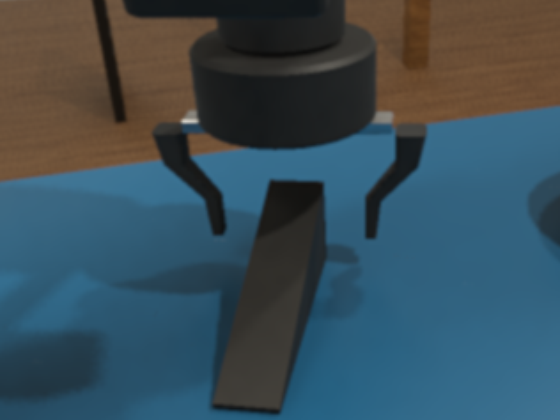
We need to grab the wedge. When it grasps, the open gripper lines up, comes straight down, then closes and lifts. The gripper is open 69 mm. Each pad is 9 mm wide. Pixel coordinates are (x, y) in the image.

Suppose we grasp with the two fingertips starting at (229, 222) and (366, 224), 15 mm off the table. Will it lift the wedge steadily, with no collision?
No
